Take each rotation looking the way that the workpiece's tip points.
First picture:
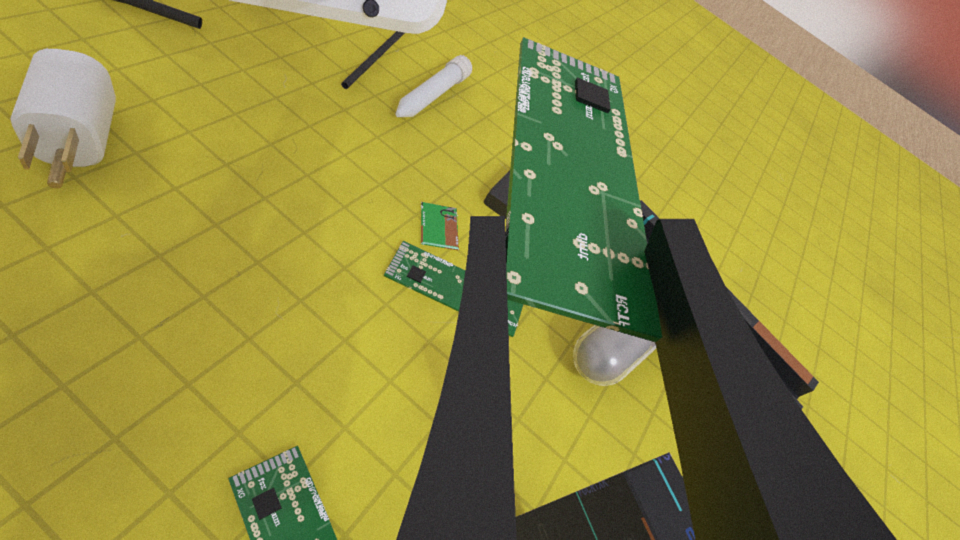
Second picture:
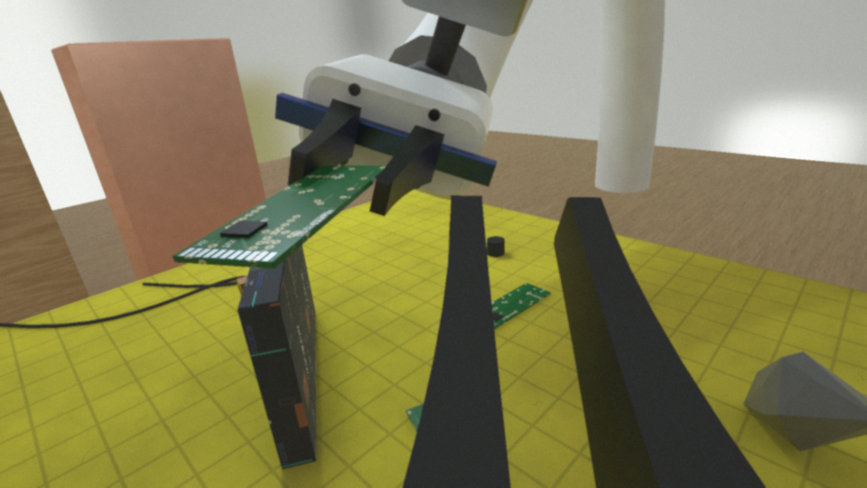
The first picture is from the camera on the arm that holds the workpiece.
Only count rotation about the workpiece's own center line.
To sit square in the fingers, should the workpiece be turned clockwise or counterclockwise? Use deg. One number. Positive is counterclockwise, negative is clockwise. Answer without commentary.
20
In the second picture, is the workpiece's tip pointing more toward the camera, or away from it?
Toward
